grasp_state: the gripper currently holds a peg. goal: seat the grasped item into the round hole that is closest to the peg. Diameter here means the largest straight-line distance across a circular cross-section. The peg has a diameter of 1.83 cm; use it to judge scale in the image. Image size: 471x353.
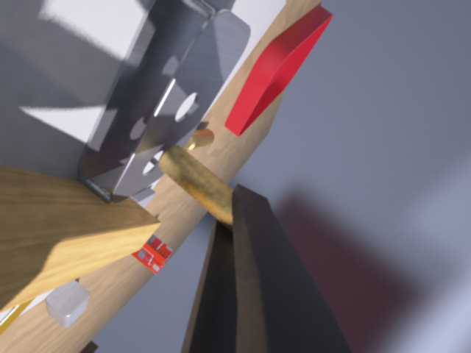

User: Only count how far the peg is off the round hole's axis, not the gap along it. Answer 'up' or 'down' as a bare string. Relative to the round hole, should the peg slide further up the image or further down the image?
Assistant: down
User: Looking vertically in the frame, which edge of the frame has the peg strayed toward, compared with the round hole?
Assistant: The top edge
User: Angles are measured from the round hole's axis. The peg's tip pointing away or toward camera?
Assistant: away
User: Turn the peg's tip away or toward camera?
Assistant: toward
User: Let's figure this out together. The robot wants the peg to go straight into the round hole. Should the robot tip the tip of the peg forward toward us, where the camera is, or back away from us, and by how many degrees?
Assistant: Forward toward us, 10 degrees.
